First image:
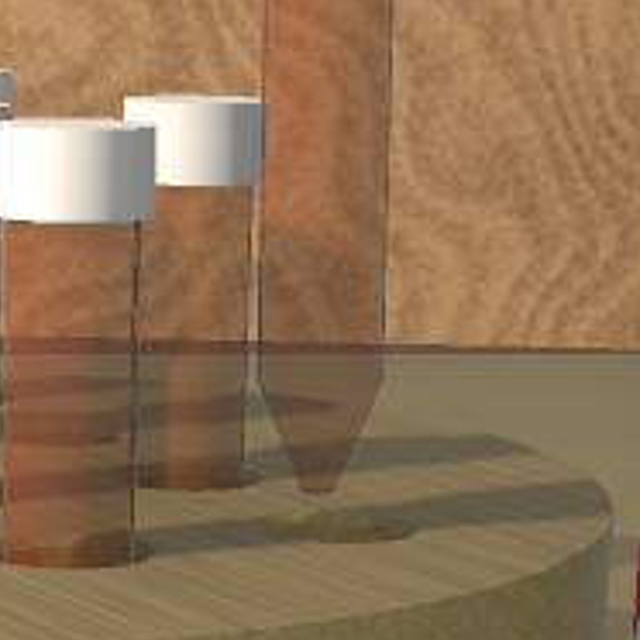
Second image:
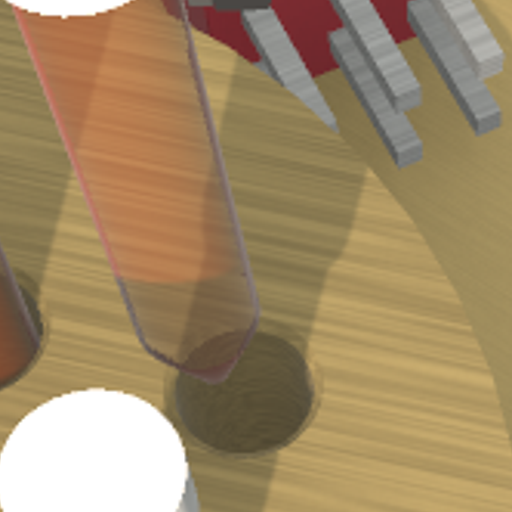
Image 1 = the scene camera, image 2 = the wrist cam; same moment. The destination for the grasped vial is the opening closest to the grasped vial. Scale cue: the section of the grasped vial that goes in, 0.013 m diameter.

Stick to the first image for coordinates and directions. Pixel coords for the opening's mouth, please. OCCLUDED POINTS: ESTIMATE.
(334, 526)

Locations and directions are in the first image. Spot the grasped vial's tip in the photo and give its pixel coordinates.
(317, 492)

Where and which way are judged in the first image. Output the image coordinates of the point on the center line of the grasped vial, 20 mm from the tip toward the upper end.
(321, 298)

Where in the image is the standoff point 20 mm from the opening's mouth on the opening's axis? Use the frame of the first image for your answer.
(342, 333)

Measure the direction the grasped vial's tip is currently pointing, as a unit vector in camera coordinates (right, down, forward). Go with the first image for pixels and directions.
[0.00, 0.97, 0.26]

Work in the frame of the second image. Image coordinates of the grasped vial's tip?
(214, 370)

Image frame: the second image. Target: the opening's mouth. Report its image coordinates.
(243, 386)

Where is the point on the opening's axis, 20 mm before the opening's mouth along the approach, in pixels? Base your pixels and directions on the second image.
(222, 290)

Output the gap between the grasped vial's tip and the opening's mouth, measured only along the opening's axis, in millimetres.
3

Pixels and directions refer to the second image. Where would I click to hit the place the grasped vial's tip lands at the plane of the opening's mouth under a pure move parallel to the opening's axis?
(218, 384)

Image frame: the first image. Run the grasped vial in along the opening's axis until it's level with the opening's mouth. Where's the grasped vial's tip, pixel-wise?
(316, 522)

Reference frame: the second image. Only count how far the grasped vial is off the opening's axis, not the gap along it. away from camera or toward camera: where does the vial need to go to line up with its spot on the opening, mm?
toward camera, 1 mm

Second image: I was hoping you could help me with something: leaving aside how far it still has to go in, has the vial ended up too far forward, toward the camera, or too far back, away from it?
back

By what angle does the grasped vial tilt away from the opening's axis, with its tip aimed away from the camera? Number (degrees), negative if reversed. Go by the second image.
-1

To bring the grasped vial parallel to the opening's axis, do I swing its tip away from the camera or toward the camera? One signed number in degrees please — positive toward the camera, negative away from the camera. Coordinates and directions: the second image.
-1

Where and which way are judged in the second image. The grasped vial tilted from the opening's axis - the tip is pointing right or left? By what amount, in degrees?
2° right

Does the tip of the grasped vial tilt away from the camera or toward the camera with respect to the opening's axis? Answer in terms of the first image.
toward

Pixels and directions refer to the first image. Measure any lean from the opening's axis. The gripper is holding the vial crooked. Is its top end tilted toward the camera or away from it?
away
